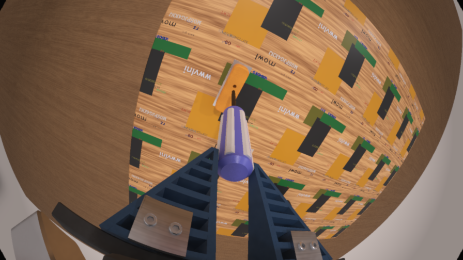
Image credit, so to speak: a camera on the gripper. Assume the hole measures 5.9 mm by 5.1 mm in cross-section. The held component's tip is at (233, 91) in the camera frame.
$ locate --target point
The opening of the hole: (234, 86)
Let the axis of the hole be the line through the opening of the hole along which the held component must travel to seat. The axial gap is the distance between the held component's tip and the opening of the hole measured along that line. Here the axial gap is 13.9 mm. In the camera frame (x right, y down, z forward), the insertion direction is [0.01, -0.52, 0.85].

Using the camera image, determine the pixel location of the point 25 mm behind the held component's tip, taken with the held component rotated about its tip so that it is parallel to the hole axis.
(233, 97)

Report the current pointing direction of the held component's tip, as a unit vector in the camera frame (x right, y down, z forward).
[0.01, -0.51, 0.86]

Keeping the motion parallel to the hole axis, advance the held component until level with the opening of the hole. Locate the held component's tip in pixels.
(233, 88)

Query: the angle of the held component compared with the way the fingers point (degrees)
0

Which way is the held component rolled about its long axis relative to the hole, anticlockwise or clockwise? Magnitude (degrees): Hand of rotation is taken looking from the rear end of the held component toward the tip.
Can't tell exactly from this view: somewhere between 22 deg clockwise and 50 deg anticlockwise. A closer look or another angle would help.

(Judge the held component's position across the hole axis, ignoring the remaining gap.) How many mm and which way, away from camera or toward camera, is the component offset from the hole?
3.5 mm away from the camera.

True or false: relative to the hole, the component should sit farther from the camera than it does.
False
